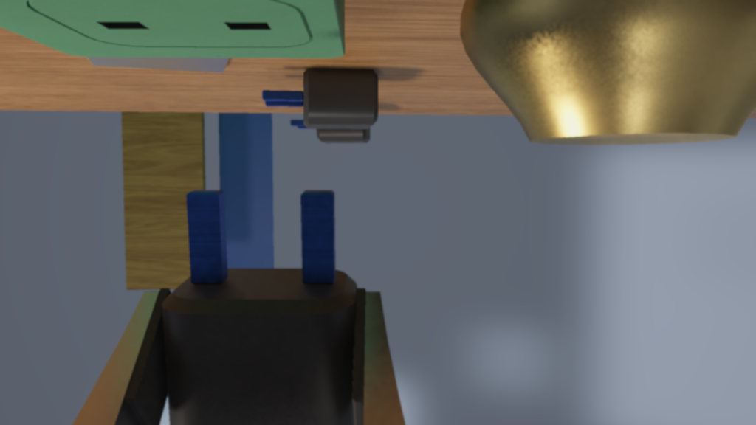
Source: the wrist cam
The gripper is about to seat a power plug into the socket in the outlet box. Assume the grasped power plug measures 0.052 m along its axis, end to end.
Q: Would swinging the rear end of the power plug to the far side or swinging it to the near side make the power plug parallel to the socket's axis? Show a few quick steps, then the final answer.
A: If it were straight, the power plug would be seen about 92° from end-on
It's seen about 97° from end-on
Its rear end leans 97 - 92 = 5° to the far side, so its tip points to the near side
Answer: Near side
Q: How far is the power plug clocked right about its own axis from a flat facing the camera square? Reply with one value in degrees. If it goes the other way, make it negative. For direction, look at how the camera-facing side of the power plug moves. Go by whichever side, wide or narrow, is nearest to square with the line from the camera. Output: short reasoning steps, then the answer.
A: Across its tip, its midline runs from [189, 190] to [333, 191]
Square to the camera, that would run from [186, 192] to [333, 189]
So it's rolled about 11° left
Answer: -11
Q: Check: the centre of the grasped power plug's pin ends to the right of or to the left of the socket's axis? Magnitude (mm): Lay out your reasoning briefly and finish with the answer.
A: Tip at [261, 191], socket at [186, 25]
Gap along the axis ≈ 29.5 mm
Pushed straight in, it lands at [259, 37]
Its miss has a component of 73.5 px right
Scale that way ≈ 5.61 px/mm
Offset = 73.5 / 5.61 = 13.1 mm
Answer: 13.1 mm right
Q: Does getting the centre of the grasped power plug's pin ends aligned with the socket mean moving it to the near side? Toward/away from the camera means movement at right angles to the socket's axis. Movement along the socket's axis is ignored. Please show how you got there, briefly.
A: Tip at [261, 191], socket at [186, 25]
Gap along the axis ≈ 29.5 mm
Pushed straight in, it lands at [259, 37]
Its miss has a component of 7.6 px to the far side
Scale that way ≈ 1.29 px/mm
Offset = 7.6 / 1.29 = 5.9 mm
Answer: Yes
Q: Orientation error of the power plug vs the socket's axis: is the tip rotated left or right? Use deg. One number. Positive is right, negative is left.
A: -1
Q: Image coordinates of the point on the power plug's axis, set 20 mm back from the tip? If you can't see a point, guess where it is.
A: [264, 289]
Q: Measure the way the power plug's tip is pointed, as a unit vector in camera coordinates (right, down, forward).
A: [0.00, -0.99, -0.17]
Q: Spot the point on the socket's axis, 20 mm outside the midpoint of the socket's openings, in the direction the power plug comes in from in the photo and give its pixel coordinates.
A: [188, 139]
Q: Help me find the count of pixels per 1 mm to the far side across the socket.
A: 1.5
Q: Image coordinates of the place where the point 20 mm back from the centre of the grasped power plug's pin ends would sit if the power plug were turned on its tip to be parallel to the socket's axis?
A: [262, 292]
